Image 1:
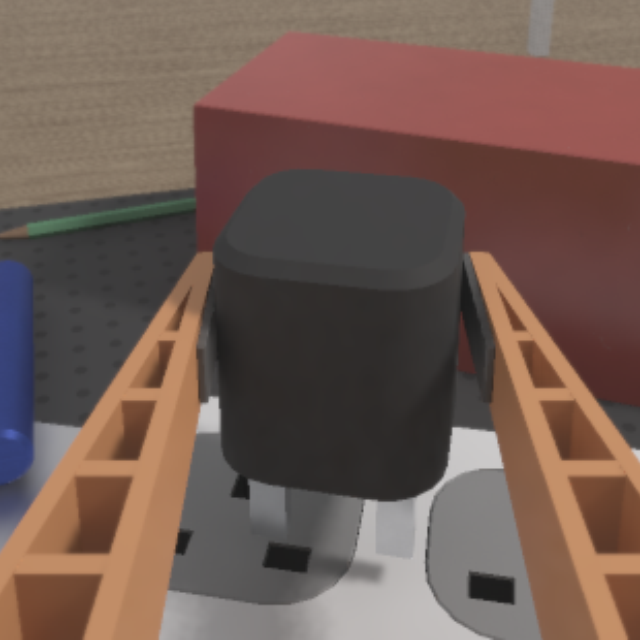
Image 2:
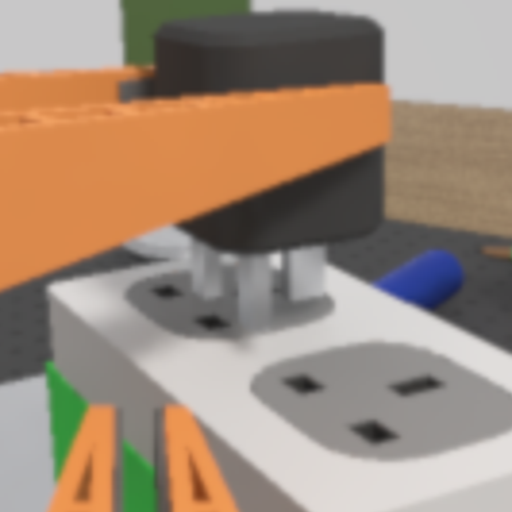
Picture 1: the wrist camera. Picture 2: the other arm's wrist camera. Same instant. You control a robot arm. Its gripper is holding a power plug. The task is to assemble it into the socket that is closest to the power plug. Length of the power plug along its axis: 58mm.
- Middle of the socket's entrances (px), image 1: (240, 509)
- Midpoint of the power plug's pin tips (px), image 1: (342, 501)
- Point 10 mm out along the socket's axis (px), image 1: (239, 465)
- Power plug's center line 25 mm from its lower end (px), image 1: (343, 384)
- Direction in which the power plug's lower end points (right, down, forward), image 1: [0.00, 0.95, 0.31]
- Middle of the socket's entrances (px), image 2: (227, 298)
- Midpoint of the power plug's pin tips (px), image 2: (271, 303)
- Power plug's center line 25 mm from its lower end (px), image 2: (268, 185)
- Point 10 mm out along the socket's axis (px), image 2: (225, 255)
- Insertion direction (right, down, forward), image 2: [0.06, 0.96, 0.27]
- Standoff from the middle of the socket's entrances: 5.0 mm
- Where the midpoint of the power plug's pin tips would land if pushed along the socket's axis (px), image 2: (272, 325)
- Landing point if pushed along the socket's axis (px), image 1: (342, 522)
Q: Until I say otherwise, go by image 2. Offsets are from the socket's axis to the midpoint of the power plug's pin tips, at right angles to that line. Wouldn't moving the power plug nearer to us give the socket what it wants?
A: No
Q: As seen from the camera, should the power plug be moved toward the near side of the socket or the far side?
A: far
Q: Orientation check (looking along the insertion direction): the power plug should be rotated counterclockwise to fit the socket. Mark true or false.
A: True
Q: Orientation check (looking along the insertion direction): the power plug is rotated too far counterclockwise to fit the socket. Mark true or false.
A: False
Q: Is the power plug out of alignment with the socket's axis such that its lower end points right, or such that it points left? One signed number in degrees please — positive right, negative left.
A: -0.1
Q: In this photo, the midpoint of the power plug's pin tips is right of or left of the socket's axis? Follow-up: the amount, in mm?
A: 9.5 mm right
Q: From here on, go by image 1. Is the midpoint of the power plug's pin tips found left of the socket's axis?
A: No
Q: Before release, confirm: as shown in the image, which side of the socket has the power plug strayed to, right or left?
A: Right
